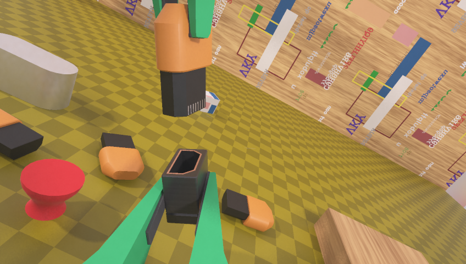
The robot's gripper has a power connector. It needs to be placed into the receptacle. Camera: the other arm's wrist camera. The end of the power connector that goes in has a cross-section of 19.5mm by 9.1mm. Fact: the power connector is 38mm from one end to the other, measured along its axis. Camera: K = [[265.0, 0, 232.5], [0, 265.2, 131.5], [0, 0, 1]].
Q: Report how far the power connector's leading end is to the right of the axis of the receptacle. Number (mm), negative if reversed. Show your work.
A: Tip at (187,109), receptacle at (186,161)
Gap along the axis ≈ 23.5 mm
Pushed straight in, it lands at (190,161)
Its miss has a component of 4.5 px right
Scale that way ≈ 2.31 px/mm
Offset = 4.5 / 2.31 = 1.9 mm
So: 1.9
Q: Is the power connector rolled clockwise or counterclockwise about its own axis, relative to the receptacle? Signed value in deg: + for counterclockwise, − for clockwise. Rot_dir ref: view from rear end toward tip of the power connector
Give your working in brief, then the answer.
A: Across its tip, its midline runs from (178,108) to (196,111)
Matched to the receptacle, that would run from (176,109) to (198,110)
So it's rolled about 21° clockwise
So: -21
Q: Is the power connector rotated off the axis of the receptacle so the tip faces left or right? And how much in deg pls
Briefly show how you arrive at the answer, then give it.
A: Tip at (187,109)
30 mm back along its center line: (185,30)
If it were straight, that would be at (182,30)
The difference has a component of 3.3 px right
At about 2.81 px/mm, that's 3.3 / 2.81 = 1.2 mm
Its rear end leans asin(1.2 / 30) = 2° that way, so its tip points left
So: left, 2°
